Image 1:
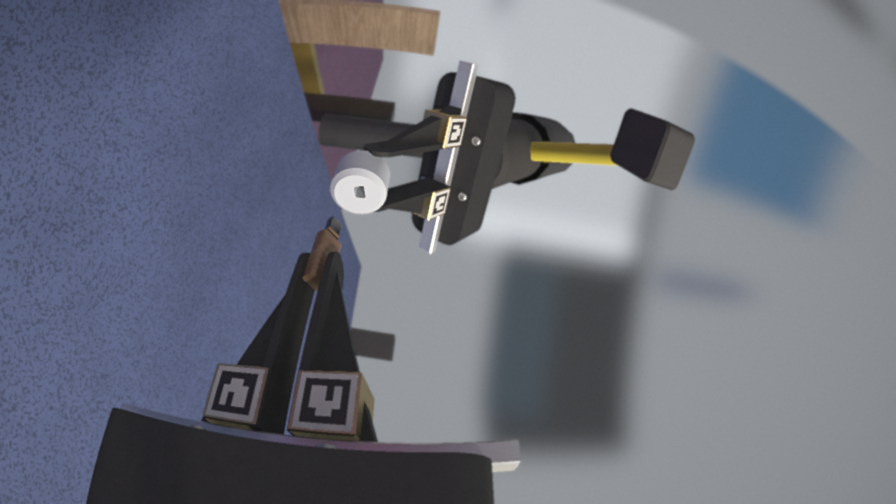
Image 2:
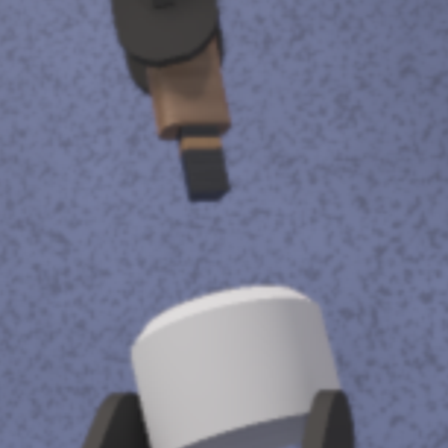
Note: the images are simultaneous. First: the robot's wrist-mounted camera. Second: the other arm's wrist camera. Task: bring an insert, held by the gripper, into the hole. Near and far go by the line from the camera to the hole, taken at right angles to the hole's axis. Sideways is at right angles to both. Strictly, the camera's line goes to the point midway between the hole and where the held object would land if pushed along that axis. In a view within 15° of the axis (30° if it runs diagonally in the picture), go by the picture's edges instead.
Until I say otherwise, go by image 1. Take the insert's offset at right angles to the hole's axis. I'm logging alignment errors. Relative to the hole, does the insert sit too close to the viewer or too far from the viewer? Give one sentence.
It sits too far from the viewer.
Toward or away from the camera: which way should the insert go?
Toward the camera
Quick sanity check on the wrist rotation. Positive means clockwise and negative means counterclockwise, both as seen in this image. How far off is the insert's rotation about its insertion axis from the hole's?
-29°
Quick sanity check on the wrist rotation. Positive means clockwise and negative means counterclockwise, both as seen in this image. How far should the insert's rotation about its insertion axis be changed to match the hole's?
29°
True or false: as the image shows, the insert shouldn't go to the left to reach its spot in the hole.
True
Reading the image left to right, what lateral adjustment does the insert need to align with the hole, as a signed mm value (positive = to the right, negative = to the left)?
+6.5 mm
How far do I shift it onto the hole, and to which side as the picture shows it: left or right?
6.5 mm to the right
